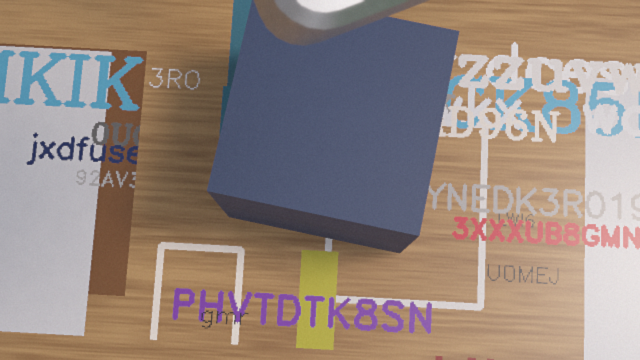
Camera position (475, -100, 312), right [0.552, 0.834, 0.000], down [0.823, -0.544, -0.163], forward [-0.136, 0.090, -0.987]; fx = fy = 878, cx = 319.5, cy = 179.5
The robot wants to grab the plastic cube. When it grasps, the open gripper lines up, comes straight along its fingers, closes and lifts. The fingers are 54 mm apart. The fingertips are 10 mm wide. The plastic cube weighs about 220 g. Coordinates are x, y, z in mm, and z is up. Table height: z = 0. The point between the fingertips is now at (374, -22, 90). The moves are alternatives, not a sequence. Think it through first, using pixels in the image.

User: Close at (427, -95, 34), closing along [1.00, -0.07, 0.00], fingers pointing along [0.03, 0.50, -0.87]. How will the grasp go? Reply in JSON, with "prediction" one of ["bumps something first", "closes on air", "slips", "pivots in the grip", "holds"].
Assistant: Open fingertips: (209, 119) and (290, 264)
Their height above the table: 34 mm
Way in: clear.
The fingers overlap it by 29 mm from their tips.
They meet a corner or a slope.
That's too steep for friction to hold.
Answer: {"prediction": "slips"}

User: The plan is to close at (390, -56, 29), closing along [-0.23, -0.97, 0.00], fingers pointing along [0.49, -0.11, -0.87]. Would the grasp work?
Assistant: Open fingertips: (212, 65) and (363, 11)
Their height above the table: 29 mm
Way in: clear.
The fingers overlap it by 20 mm from their tips.
They meet a corner or a slope.
That's too steep for friction to hold.
Answer: No.
